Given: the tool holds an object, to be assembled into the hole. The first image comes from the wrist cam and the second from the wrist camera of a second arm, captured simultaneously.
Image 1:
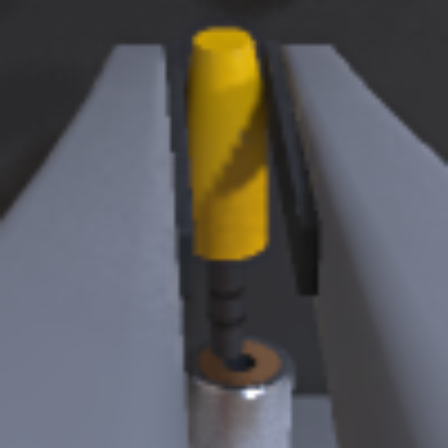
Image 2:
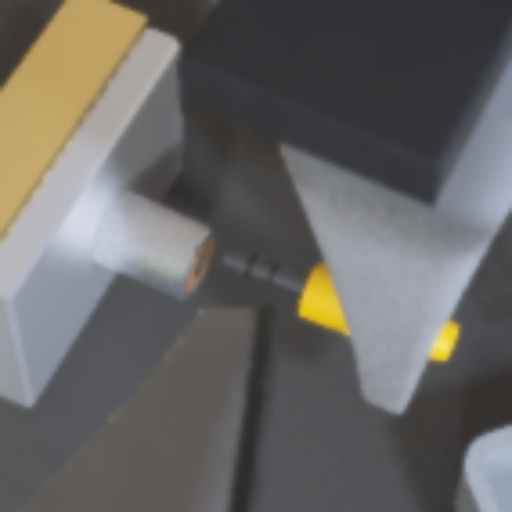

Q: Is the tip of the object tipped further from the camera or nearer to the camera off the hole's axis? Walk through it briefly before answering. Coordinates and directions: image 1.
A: If it were straight, the object would be seen about 57° from end-on
It's seen about 55° from end-on
Its back end leans 57 - 55 = 2° nearer to the camera, so its tip points further from the camera
Final answer: further
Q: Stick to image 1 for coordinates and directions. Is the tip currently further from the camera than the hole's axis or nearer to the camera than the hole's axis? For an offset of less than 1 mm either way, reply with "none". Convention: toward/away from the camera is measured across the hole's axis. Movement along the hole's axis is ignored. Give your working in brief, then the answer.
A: Image 1: tip at (226, 353), hole at (239, 362)
Image 2: tip at (222, 255), hole at (200, 265)
Let g be the gap along the axis, d the offset away from image 1's camera, and s the offset to the right in image 1
s ≈ -1.3 mm
In image 1 it looks 0.9 mm out along the axis: 0.84 g + 0.55 d = 0.9
In image 2 it looks -2.6 mm across the axis (down is positive): 0.51 d + 0.86 s = -2.6
Solving: g = 3.0 mm, d = -2.9 mm
Final answer: nearer
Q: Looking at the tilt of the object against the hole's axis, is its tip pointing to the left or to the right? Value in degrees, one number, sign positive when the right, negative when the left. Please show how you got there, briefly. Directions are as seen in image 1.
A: Tip at (226, 353)
30 mm back along its center line: (223, 94)
If it were straight, that would be at (234, 89)
The difference has a component of 10.3 px to the left
At about 10.45 px/mm, that's 10.3 / 10.45 = 1.0 mm
Its back end leans asin(1.0 / 30) = 2° that way, so its tip points to the right
Final answer: 2
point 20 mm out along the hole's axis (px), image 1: (244, 196)
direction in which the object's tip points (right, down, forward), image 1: [0.04, 0.94, 0.33]
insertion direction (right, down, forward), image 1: [0.00, 0.96, 0.29]
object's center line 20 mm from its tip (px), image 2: (349, 304)
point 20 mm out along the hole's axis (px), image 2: (323, 319)
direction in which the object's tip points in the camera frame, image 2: [-0.92, -0.34, 0.19]
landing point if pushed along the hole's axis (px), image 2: (204, 247)
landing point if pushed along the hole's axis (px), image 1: (226, 377)
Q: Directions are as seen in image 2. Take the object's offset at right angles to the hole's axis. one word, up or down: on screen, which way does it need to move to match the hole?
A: down
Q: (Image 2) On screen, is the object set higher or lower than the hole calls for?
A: higher
